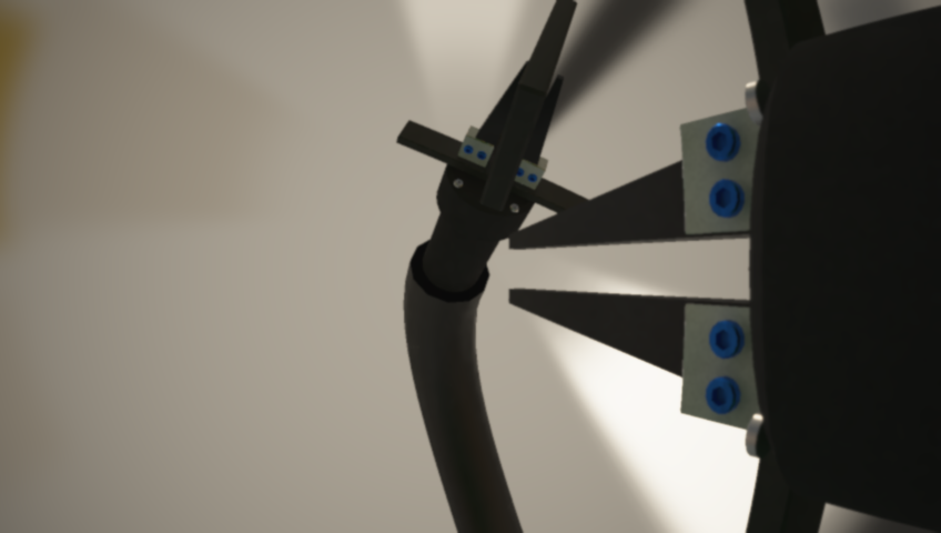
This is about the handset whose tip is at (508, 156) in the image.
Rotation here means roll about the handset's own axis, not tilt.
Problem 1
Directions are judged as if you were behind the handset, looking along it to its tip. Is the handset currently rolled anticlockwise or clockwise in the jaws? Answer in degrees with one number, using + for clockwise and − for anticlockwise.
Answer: 5
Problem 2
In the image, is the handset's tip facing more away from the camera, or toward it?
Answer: Toward
